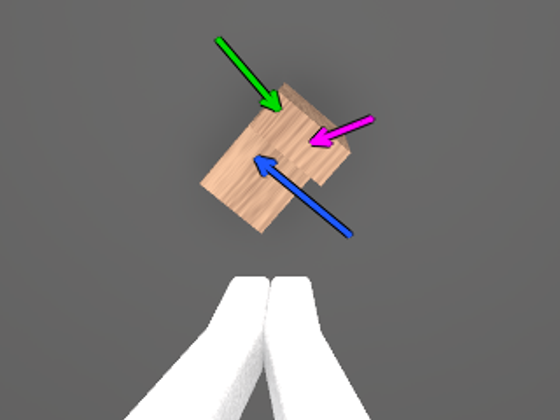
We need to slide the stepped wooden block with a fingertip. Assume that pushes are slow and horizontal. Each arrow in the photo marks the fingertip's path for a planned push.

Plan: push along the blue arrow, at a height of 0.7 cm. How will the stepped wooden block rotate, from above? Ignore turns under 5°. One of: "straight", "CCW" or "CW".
CW

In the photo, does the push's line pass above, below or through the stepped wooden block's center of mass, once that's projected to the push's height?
Below it

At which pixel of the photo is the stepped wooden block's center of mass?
[284, 147]

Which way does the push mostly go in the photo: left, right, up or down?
left

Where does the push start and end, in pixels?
From [349, 234] to [258, 159]
